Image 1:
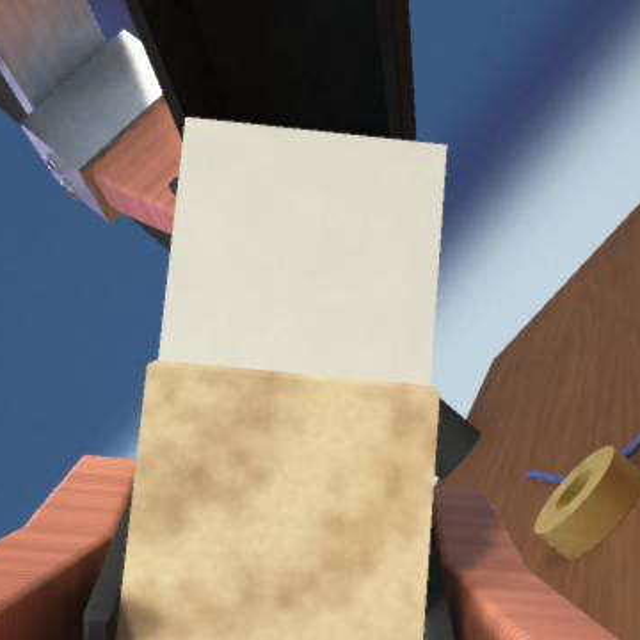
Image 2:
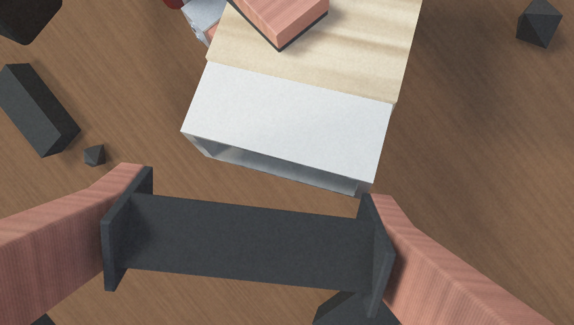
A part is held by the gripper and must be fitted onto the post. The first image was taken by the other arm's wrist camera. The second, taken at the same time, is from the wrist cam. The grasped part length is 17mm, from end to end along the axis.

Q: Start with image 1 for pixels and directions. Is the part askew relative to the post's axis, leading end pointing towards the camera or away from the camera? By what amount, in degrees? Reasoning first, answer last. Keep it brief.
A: Leading end at [281, 102]
10 mm back along its center line: [288, 33]
If it were straight, that would be at [288, 23]
The difference has a component of 8.5 px away from the camera
At about 4.46 px/mm, that's 8.5 / 4.46 = 1.9 mm
Its tail end leans asin(1.9 / 10) = 11° that way, so its leading end points towards the camera
So: Towards, 11°
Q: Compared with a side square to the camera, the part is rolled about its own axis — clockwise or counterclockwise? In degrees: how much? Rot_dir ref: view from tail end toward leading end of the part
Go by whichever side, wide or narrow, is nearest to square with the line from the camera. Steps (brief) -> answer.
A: Across its leading end, its midline runs from [165, 103] to [400, 101]
Square to the camera, that would run from [160, 85] to [399, 118]
So it's rolled about 13° clockwise
So: Clockwise, 13°
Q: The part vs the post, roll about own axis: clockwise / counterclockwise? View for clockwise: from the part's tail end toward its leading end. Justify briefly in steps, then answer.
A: Across its leading end, its midline runs from [165, 103] to [400, 101]
Matched to the post, that would run from [161, 89] to [399, 115]
So it's rolled about 11° clockwise
So: Clockwise
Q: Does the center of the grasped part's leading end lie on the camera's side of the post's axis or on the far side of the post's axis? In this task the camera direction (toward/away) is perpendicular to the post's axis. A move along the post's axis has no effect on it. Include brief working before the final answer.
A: Image 1: leading end at [281, 102], post at [308, 231]
Image 2: leading end at [255, 213], post at [277, 167]
Let g be the gap along the axis, d the offset away from image 1's camera, and s the offset to the right in image 1
s ≈ -4.5 mm
In image 1 it looks 14.6 mm out along the axis: 0.94 g - 0.33 d - 0.01 s = 14.6
In image 2 it looks -2.0 mm across the axis (right is positive): 0.98 d + 0.2 s = -2.0
Solving: g = 15.1 mm, d = -1.1 mm
So: Camera's side
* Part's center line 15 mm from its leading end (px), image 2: [248, 270]
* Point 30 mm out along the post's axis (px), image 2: [244, 269]
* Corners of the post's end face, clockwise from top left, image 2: [180, 131], [372, 183], [363, 200], [205, 156]
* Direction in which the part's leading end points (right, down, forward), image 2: [0.10, -0.96, 0.26]
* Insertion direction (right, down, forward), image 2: [0.29, -0.93, 0.24]
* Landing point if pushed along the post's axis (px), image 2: [271, 162]
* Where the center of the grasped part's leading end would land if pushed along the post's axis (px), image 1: [269, 224]
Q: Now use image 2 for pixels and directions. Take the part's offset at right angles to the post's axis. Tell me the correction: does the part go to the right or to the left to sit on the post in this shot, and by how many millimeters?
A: To the right, 2.0 millimeters
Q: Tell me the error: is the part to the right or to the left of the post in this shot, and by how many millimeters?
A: To the left, 2.0 millimeters
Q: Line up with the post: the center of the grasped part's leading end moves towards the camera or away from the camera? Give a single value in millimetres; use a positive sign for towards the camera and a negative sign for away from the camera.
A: -4.2
